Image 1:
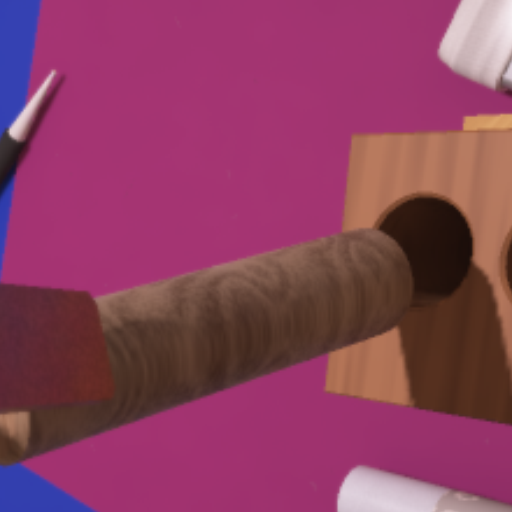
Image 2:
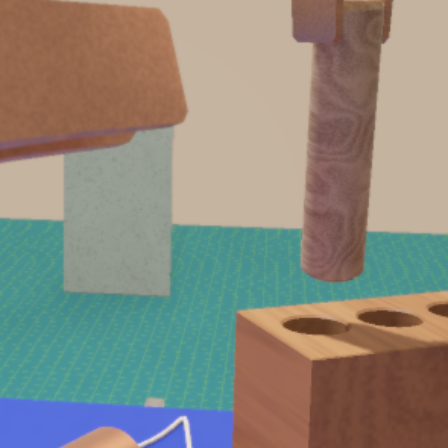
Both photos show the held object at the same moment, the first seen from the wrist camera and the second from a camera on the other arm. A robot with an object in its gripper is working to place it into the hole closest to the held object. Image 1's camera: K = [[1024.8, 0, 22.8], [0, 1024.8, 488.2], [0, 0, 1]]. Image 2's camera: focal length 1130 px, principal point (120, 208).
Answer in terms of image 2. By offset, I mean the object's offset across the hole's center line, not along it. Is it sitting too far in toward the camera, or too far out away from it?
Too far in toward the camera
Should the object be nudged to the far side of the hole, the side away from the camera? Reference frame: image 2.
Yes
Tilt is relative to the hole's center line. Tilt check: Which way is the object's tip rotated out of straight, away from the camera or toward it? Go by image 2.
The tip is rotated 10.9° away from the camera.
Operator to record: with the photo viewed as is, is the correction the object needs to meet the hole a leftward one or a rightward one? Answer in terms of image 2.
Leftward
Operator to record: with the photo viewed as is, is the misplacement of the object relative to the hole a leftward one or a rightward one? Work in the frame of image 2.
Rightward
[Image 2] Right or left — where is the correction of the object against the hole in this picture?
Left
